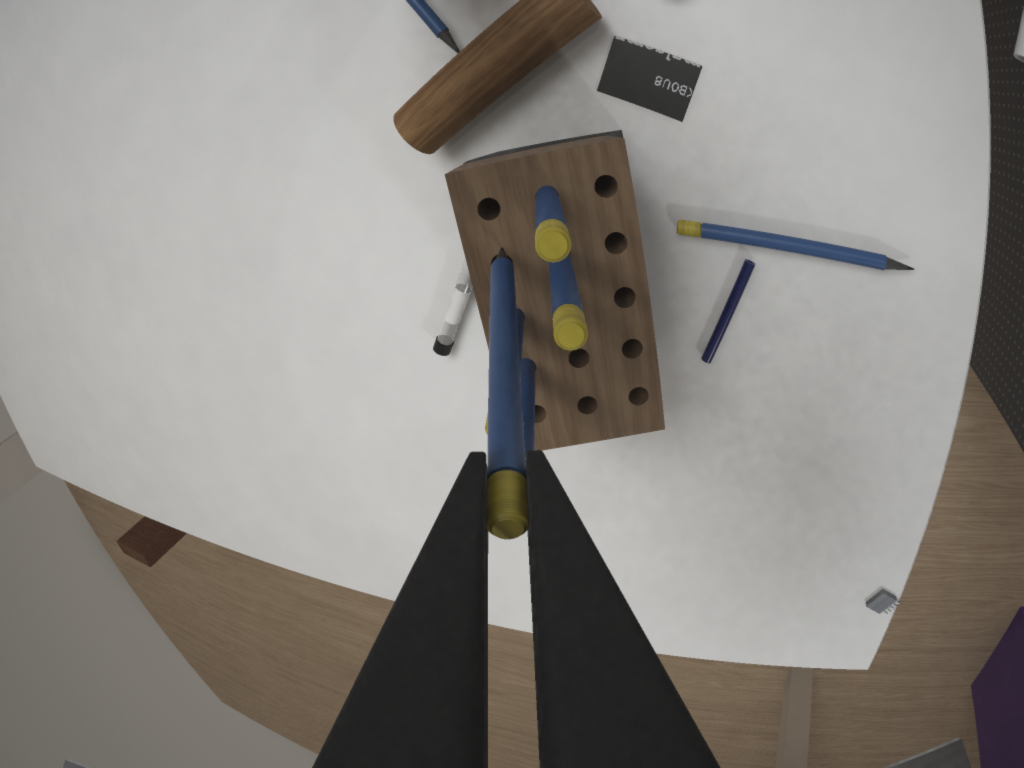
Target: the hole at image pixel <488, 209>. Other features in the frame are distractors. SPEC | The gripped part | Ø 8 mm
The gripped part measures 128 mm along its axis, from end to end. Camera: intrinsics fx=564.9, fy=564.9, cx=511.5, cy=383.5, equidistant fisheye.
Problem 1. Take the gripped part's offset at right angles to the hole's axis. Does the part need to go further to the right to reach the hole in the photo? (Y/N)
N
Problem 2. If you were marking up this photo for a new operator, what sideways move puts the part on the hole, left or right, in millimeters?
Left, 4.7 mm
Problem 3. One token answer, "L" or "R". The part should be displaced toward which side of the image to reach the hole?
L
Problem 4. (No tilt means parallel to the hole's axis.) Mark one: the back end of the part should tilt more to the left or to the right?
left
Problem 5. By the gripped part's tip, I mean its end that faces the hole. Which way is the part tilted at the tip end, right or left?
Left
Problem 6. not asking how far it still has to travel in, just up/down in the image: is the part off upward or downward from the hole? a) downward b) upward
a
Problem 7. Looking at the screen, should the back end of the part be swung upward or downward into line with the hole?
upward
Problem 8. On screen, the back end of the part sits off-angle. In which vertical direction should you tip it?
Up
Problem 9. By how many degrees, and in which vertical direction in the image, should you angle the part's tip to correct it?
11.0° down
